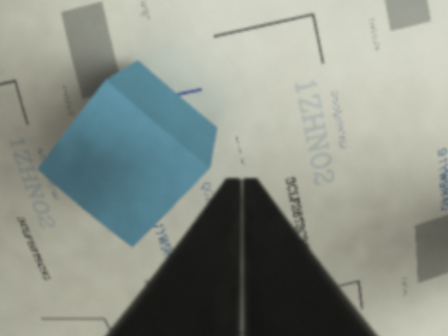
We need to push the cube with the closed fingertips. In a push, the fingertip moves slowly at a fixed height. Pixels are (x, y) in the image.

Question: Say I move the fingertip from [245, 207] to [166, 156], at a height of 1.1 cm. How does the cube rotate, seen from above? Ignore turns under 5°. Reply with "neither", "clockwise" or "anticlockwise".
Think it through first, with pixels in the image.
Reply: In the image, it goes mostly left.
The center of mass is at [133, 148]. Projected to the push's height, it's at [141, 136].
The push's line passes through the center of mass.
Pushing left, through the center of mass, slides it with almost no turn.
Answer: neither
